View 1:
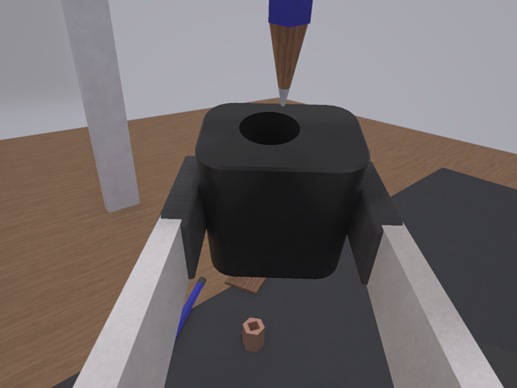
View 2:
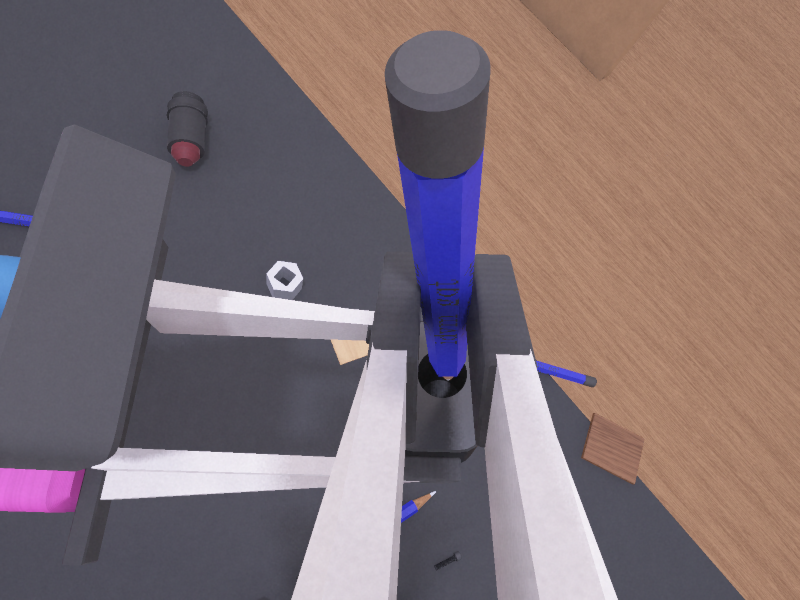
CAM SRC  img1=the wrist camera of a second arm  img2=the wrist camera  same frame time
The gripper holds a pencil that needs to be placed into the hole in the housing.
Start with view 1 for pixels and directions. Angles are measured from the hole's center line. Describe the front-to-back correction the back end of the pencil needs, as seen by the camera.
Leaning away from the camera
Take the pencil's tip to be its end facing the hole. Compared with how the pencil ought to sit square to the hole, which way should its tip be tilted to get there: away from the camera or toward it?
Toward it
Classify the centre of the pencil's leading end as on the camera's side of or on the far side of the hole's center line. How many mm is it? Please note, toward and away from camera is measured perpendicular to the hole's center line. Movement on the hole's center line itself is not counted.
far side, 1.8 mm
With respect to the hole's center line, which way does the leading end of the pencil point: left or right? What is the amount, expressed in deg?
0.0°
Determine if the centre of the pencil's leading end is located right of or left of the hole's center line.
right
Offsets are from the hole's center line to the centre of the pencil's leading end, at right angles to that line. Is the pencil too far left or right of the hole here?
right
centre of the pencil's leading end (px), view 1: (282, 105)
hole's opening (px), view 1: (269, 127)
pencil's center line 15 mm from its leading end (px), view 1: (287, 42)
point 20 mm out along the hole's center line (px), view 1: (272, 45)
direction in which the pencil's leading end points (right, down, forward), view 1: [-0.01, 0.69, 0.72]
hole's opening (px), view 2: (442, 373)
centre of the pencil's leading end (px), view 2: (448, 378)
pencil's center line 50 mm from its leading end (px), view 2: (446, 320)
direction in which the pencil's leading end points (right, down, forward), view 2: [0.10, 0.38, 0.92]
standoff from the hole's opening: 5.3 mm
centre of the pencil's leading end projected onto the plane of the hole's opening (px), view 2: (447, 383)
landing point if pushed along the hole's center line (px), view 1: (281, 124)
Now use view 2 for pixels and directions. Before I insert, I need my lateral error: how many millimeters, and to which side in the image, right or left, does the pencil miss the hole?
1.6 mm, right
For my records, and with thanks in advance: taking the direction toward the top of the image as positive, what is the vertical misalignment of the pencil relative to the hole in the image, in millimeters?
-3.1 mm
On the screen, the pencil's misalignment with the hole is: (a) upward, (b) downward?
(b) downward
